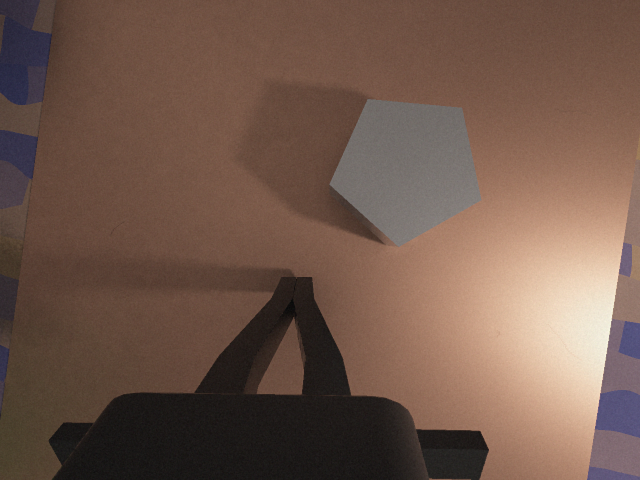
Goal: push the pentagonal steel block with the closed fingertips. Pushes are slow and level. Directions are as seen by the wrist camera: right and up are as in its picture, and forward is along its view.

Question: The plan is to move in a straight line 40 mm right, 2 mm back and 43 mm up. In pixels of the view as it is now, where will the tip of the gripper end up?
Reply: [372, 204]

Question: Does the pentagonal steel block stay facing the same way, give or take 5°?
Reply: Yes.

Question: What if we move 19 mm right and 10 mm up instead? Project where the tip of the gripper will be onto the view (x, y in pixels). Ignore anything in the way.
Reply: [332, 268]

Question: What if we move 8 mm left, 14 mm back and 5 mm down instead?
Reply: [277, 300]
